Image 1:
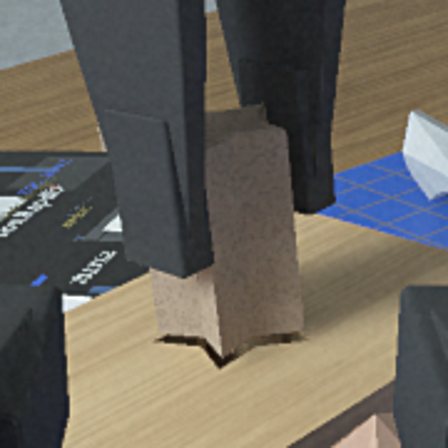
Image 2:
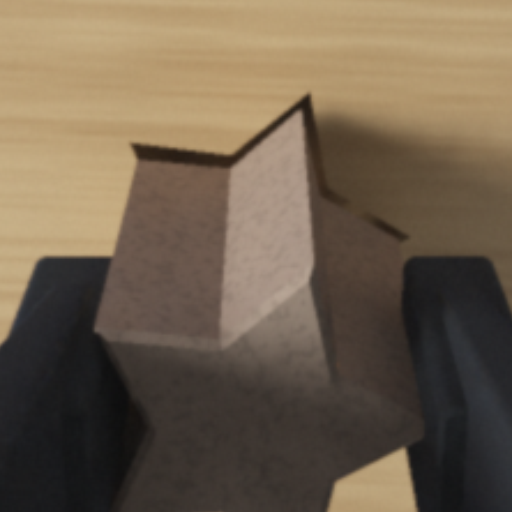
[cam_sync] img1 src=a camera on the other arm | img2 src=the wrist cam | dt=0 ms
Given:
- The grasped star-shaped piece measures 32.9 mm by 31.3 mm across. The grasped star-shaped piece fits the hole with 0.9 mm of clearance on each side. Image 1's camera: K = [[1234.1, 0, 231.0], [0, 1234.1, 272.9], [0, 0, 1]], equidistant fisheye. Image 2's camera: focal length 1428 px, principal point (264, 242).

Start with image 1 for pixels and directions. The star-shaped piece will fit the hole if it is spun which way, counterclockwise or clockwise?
clockwise
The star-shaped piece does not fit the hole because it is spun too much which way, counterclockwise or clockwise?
counterclockwise
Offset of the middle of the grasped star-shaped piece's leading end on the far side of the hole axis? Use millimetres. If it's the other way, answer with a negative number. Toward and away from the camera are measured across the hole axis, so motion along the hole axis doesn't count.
0.0
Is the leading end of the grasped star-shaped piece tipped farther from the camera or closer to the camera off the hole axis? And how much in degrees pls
0°
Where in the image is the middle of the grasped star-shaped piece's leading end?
(234, 323)
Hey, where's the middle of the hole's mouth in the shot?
(235, 328)
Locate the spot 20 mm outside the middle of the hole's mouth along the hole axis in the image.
(226, 248)
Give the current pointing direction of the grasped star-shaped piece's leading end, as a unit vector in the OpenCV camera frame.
[0.10, 0.91, 0.41]
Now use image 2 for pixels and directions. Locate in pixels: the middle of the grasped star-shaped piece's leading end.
(255, 237)
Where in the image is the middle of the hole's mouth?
(255, 233)
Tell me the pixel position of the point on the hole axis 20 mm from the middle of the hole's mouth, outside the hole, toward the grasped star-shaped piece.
(254, 300)
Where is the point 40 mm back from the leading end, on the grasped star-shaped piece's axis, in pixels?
(253, 393)
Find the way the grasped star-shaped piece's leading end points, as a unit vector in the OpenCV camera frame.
[0.00, -0.38, 0.93]
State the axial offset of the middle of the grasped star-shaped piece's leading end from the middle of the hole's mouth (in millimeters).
1.3 mm
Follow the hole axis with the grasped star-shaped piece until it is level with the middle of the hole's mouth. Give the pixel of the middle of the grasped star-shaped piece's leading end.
(255, 233)
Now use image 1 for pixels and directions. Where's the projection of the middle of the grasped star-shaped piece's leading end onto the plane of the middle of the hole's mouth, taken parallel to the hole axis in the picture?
(235, 328)
